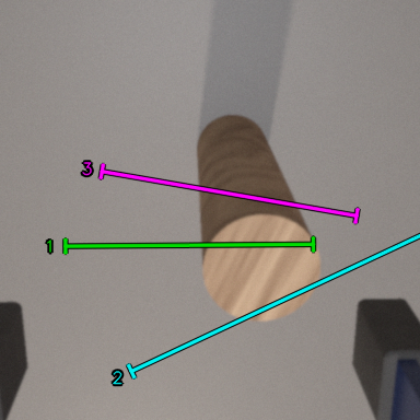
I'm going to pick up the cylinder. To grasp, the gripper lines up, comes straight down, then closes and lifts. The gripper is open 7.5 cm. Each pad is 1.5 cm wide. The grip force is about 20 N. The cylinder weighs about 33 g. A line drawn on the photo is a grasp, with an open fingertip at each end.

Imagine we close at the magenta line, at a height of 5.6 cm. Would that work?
Yes
